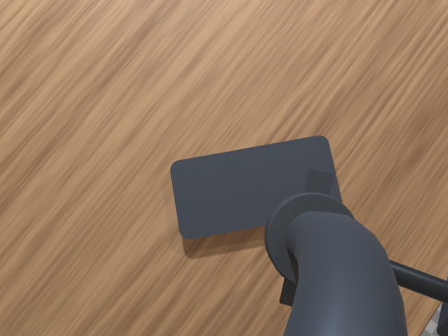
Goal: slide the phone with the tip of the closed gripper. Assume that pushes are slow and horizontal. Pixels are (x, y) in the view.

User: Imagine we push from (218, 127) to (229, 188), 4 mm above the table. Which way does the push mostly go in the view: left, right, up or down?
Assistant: down

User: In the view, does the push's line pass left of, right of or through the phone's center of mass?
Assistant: Left of it

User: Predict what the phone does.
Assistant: It slides, and turns counterclockwise by about 25° (seen from above).
